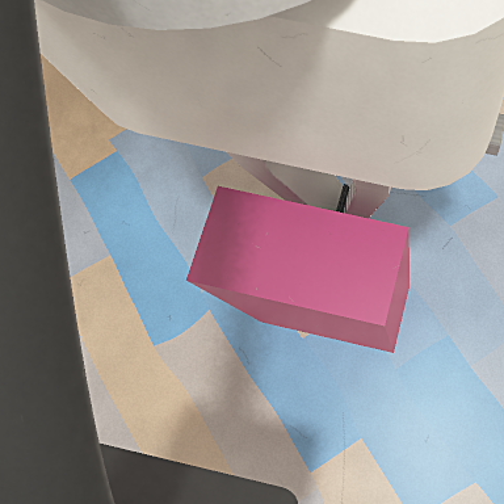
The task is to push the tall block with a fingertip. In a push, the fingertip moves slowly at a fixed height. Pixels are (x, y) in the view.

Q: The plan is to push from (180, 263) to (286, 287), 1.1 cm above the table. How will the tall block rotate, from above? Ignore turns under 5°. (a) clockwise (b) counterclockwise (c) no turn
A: c
